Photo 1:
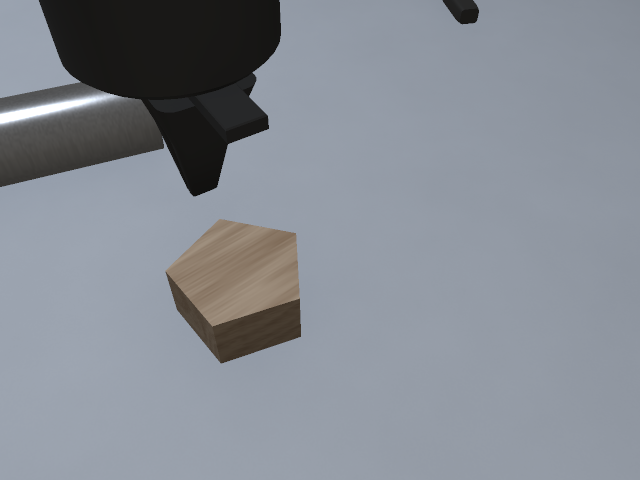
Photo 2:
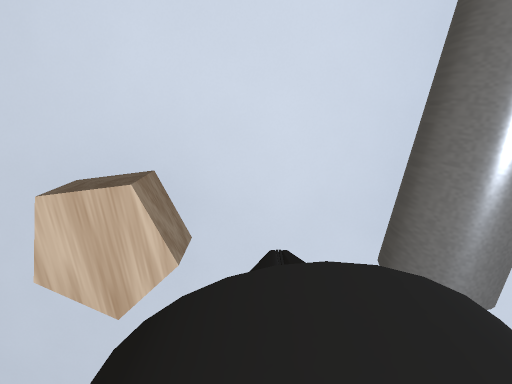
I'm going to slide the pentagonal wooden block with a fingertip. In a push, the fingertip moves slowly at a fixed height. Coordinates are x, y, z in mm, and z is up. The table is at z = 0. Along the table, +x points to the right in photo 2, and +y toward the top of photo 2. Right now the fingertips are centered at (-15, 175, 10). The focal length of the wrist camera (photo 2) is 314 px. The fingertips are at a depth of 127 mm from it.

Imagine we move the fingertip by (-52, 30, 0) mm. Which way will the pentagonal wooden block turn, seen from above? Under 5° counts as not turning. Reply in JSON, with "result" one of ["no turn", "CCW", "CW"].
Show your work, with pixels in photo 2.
The push goes from (278, 263) to (143, 192).
In photo 2, it goes mostly left.
The center of mass is at (115, 238).
The push's line passes above the center of mass.
Pushing left, above the center of mass, turns it counterclockwise.
Answer: {"result": "CCW"}

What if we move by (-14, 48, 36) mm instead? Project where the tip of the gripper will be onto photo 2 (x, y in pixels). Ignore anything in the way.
(237, 160)

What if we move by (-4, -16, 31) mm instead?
(271, 351)

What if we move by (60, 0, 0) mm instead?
(426, 262)

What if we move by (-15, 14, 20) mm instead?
(237, 253)
